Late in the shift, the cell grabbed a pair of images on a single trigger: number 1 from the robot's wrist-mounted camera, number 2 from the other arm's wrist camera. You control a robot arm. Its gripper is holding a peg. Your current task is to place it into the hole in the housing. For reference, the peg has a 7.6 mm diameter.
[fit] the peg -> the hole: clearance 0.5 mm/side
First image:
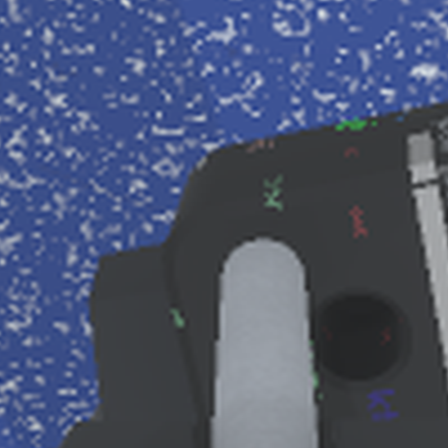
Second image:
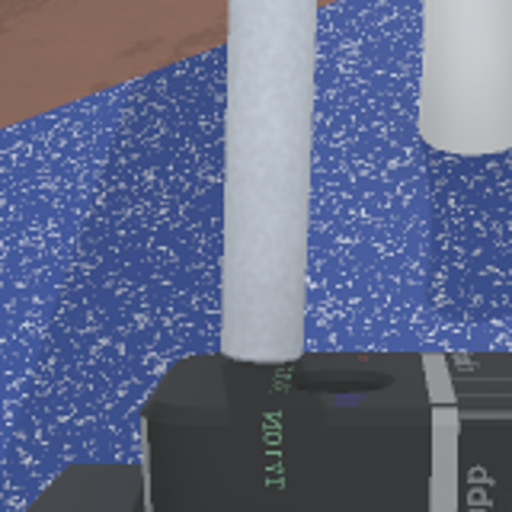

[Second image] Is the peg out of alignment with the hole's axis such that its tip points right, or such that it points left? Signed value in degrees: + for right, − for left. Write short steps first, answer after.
Tip at (261, 355)
20 mm back along its center line: (269, 130)
If it were straight, that would be at (256, 129)
The difference has a component of 12.7 px right
At about 11.4 px/mm, that's 12.7 / 11.4 = 1.1 mm
Its rear end leans asin(1.1 / 20) = 3° that way, so its tip points left
Answer: -3
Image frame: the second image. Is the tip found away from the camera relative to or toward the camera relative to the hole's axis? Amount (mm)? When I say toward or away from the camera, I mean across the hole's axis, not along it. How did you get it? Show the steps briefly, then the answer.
The second image: tip at (261, 355), hole at (339, 380)
The first image: tip at (263, 279), hole at (358, 341)
Let g be the gap along the axis, d the offset away from the second image's camera, and s the offset to the right in the second image
s ≈ -6.9 mm
In the second image it looks 2.3 mm out along the axis: 0.98 g + 0.2 d + 0.01 s = 2.3
In the first image it looks -5.5 mm out along the axis: 0.32 g - 0.92 d - 0.24 s = -5.5
Solving: g = 0.8 mm, d = 8.0 mm
Answer: 8.0 mm away
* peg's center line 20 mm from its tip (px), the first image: (264, 347)
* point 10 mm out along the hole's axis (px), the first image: (357, 377)
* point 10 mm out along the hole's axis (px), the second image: (338, 264)
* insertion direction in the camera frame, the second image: [0.00, 0.95, 0.33]
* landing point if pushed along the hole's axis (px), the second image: (262, 363)
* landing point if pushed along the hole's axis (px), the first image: (263, 276)
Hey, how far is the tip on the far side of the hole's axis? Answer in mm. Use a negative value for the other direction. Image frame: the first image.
-5.4
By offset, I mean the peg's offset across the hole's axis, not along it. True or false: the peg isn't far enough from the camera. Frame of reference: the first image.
True
